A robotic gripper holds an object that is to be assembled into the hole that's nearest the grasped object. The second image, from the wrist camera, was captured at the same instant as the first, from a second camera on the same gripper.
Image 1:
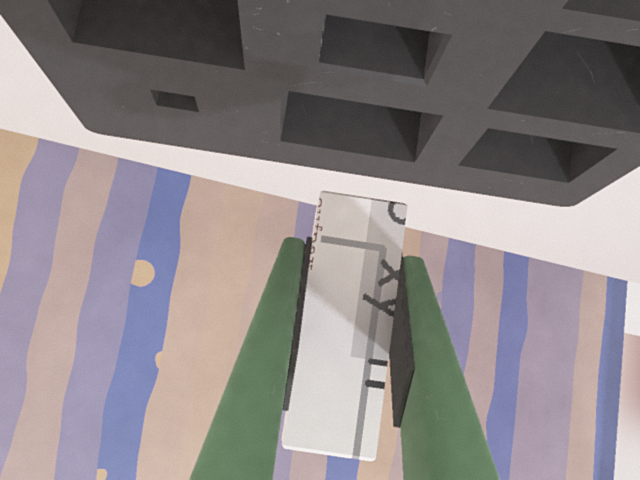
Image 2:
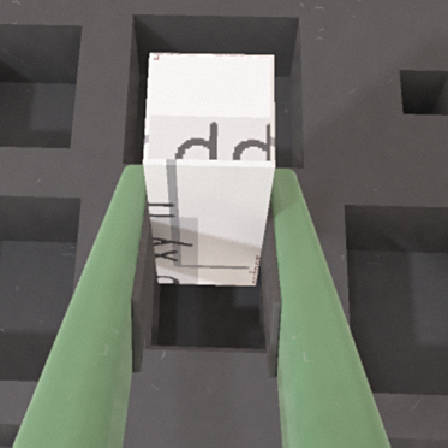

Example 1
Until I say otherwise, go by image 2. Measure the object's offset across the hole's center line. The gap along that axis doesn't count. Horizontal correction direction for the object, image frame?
right
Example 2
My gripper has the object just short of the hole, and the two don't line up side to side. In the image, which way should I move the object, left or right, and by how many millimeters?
Right, 0.7 mm
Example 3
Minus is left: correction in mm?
0.7 mm
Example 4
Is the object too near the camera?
Yes
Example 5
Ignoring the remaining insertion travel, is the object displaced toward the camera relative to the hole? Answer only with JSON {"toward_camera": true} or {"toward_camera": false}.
{"toward_camera": true}
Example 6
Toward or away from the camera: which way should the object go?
Away from the camera
